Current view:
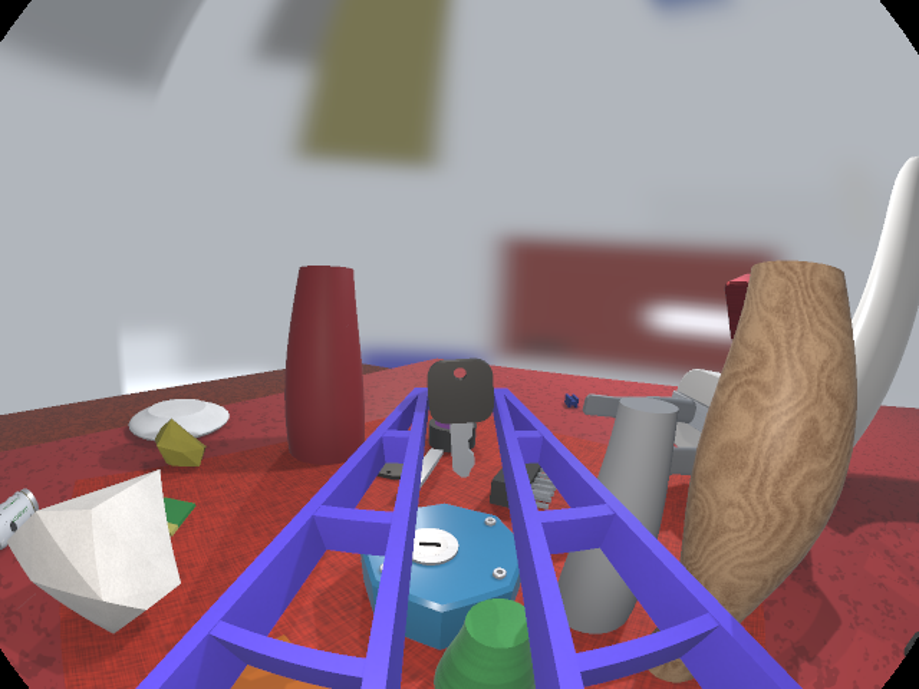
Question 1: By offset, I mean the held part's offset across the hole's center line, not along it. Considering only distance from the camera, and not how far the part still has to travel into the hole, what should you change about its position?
Move it farther from the camera
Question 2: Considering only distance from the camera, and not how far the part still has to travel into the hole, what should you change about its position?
Move it farther from the camera
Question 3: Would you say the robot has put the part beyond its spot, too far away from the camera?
No
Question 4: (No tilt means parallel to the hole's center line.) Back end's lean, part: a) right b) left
b
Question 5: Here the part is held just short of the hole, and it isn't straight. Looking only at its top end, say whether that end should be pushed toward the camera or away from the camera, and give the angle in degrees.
Away from the camera, 5°
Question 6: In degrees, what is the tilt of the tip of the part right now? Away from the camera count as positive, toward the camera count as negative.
+5°
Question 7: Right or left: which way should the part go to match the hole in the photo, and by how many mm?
Left, 11.2 mm
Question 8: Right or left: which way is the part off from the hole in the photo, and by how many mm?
Right, 11.2 mm
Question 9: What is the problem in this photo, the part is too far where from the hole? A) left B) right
B
